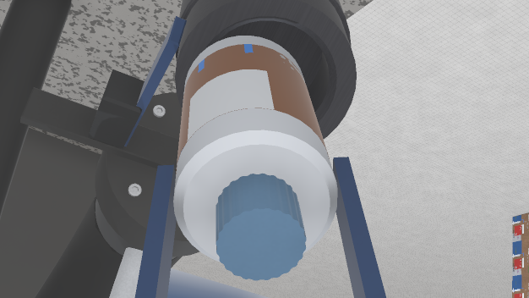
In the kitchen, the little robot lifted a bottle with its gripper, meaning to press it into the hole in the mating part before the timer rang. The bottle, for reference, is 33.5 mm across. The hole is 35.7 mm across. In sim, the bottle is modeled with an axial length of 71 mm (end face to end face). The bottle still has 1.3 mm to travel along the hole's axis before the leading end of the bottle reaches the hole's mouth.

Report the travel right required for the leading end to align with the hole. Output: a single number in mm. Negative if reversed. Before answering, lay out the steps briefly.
Leading end at (245, 90), hole at (266, 83)
Gap along the axis ≈ 1.3 mm
Pushed straight in, it lands at (245, 88)
Its miss has a component of 22.1 px left
Scale that way ≈ 3.56 px/mm
Offset = 22.1 / 3.56 = 6.2 mm
Final answer: 6.2
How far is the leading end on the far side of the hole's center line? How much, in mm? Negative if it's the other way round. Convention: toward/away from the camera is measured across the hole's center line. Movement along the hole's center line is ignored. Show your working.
Leading end at (245, 90), hole at (266, 83)
Gap along the axis ≈ 1.3 mm
Pushed straight in, it lands at (245, 88)
Its miss has a component of 3.8 px farther from the camera
Scale that way ≈ 3.18 px/mm
Offset = 3.8 / 3.18 = 1.2 mm
Final answer: 1.2
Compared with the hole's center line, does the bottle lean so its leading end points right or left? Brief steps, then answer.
Leading end at (245, 90)
50 mm back along its center line: (255, 186)
If it were straight, that would be at (248, 200)
The difference has a component of 7.7 px right
At about 4.69 px/mm, that's 7.7 / 4.69 = 1.6 mm
Its rear end leans asin(1.6 / 50) = 2° that way, so its leading end points left
Final answer: Left
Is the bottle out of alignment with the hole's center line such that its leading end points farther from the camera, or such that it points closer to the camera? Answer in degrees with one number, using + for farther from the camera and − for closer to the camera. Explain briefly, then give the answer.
Leading end at (245, 90)
50 mm back along its center line: (255, 186)
If it were straight, that would be at (248, 200)
The difference has a component of 13.8 px closer to the camera
At about 3.73 px/mm, that's 13.8 / 3.73 = 3.7 mm
Its rear end leans asin(3.7 / 50) = 4° that way, so its leading end points farther from the camera
Final answer: 4
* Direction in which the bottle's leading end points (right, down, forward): [-0.12, -0.51, 0.85]
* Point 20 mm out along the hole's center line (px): (270, 120)
